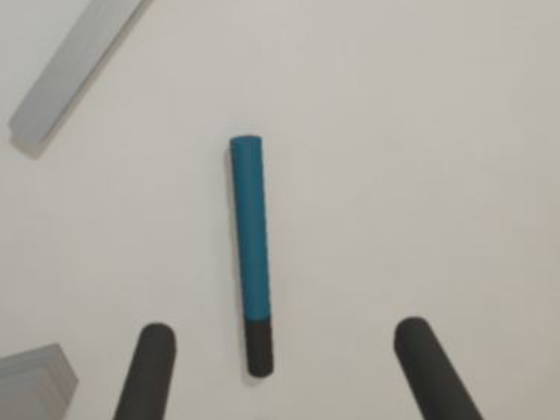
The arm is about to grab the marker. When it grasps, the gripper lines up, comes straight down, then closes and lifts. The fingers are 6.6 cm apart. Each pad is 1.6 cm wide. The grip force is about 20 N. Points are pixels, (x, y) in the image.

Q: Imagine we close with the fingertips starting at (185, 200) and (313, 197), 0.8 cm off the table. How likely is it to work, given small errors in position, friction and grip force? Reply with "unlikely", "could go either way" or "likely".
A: could go either way
